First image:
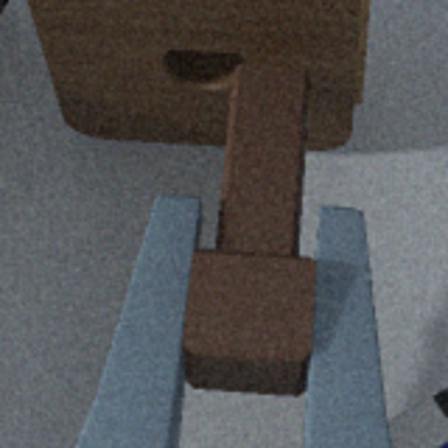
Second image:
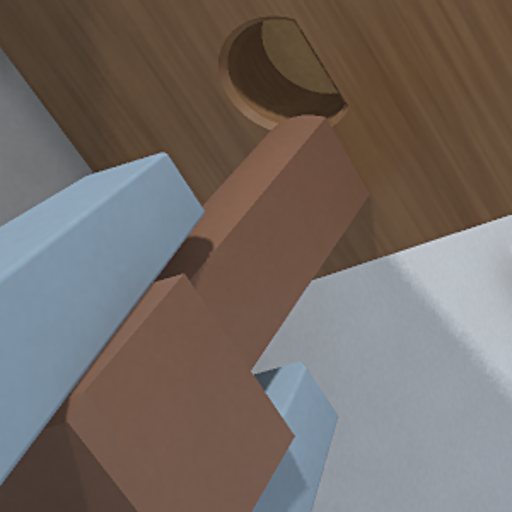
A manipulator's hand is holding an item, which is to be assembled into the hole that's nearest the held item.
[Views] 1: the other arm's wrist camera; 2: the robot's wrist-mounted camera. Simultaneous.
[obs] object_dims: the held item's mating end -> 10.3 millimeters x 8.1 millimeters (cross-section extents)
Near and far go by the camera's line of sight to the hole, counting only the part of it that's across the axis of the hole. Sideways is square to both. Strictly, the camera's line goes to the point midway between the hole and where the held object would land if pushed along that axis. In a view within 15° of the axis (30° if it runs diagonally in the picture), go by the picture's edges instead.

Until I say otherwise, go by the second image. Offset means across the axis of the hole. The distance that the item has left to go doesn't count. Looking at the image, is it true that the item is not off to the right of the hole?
No

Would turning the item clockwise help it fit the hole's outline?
No.

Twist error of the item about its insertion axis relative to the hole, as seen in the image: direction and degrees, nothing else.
clockwise 2°

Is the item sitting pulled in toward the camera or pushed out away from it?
Pushed out away from the camera, 5.5 mm.

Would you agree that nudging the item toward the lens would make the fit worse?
No
